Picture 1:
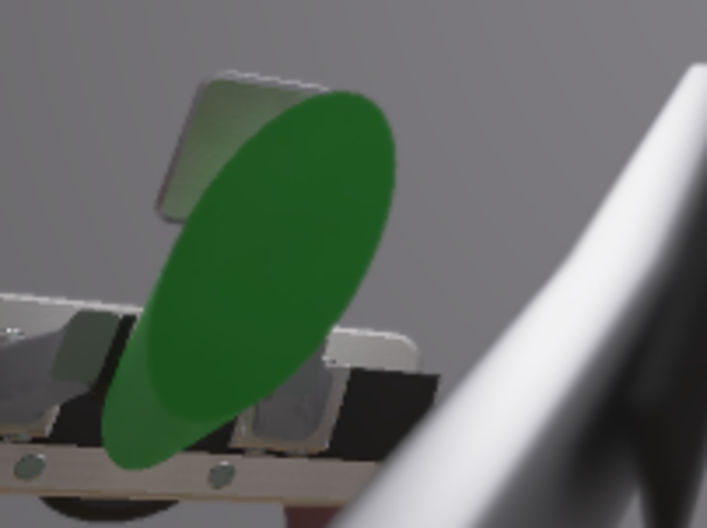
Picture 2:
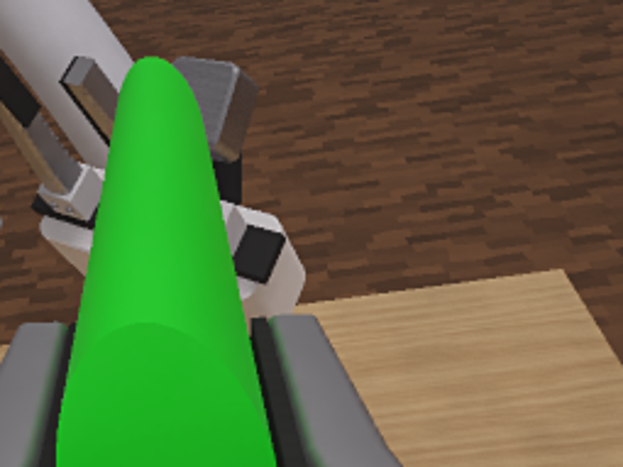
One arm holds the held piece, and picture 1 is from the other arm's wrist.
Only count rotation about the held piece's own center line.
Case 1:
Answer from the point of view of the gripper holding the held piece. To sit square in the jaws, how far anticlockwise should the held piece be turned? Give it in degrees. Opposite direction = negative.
-9
